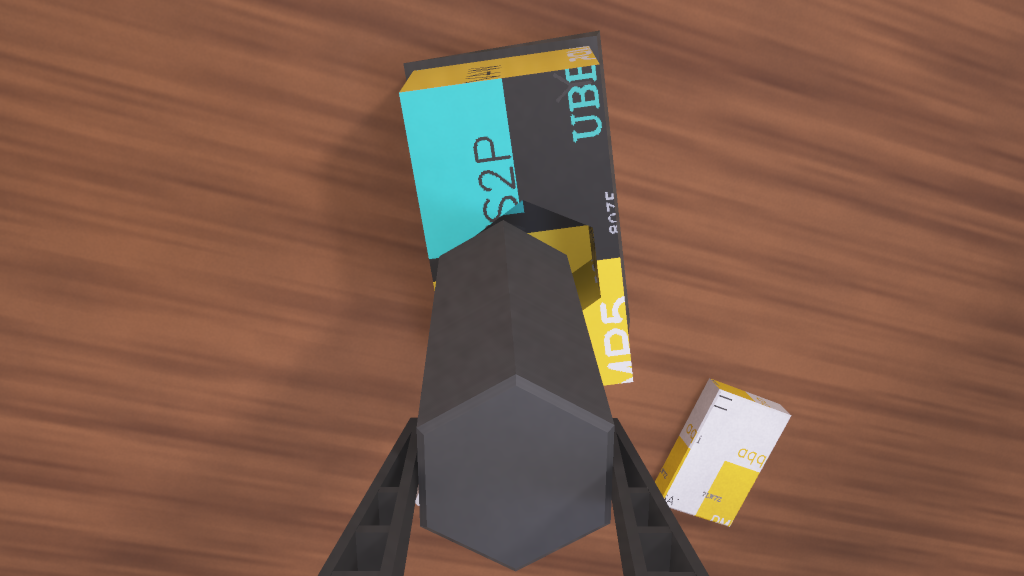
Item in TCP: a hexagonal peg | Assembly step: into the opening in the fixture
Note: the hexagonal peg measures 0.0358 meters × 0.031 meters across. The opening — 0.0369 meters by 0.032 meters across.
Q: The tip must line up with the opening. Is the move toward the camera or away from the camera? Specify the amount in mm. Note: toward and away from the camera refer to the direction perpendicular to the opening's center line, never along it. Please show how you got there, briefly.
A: Tip at (503, 288), opening at (532, 271)
Gap along the axis ≈ 1.8 mm
Pushed straight in, it lands at (503, 286)
Its miss has a component of 14.3 px away from the camera
Scale that way ≈ 3.78 px/mm
Offset = 14.3 / 3.78 = 3.8 mm
Final answer: toward, 3.8 mm
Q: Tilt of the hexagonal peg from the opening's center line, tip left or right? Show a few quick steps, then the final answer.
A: Tip at (503, 288)
50 mm back along its center line: (508, 372)
If it were straight, that would be at (500, 378)
The difference has a component of 8.2 px right
At about 5.04 px/mm, that's 8.2 / 5.04 = 1.6 mm
Its rear end leans asin(1.6 / 50) = 2° that way, so its tip points left
Final answer: left
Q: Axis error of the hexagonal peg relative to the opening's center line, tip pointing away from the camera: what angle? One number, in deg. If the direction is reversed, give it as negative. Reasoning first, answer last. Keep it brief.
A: If it were straight, the hexagonal peg would be seen about 21° from end-on
It's seen about 19° from end-on
Its rear end leans 21 - 19 = 2° toward the camera, so its tip points away from the camera
Final answer: +2
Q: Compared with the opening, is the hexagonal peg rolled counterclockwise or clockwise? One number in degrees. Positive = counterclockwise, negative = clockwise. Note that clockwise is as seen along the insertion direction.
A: -8
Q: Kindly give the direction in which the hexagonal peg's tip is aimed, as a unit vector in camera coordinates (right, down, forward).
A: [-0.03, -0.33, 0.94]
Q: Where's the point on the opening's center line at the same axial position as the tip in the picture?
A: (532, 273)
